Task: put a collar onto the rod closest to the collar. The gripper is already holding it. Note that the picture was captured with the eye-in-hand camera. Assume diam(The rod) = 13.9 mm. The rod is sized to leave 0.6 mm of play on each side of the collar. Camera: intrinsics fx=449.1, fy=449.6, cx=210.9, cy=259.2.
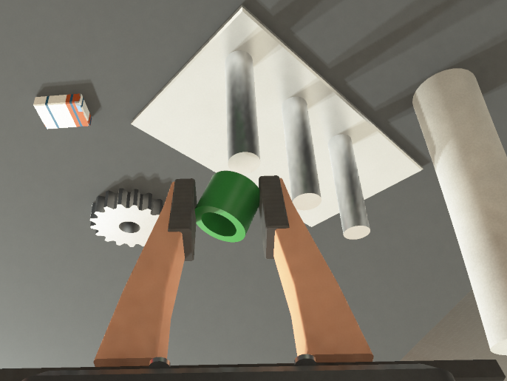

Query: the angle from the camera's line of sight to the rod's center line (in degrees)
49.2
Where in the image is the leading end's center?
[236, 189]
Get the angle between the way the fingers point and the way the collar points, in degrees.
31.5
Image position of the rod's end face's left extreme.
[227, 164]
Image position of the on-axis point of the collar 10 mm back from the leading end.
[227, 208]
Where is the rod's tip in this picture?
[244, 163]
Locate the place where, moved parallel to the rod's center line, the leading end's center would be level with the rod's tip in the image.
[235, 163]
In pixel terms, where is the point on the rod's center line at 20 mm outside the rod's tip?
[246, 201]
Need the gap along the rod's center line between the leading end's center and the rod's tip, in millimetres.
14.2
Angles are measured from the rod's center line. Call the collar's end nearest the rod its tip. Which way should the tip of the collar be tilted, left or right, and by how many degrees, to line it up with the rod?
Left, 24.0 degrees
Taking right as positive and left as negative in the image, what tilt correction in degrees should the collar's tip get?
-24.0°
